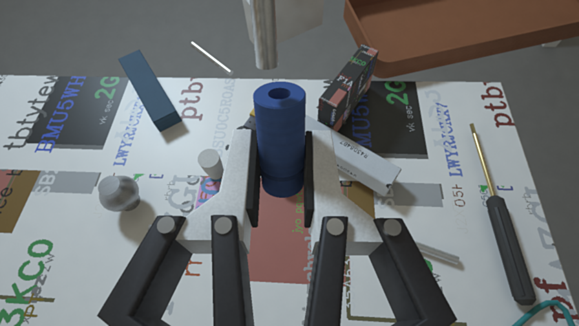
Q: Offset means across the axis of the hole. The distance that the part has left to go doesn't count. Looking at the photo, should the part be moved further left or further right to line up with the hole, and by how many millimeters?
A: Further right, 2.9 mm
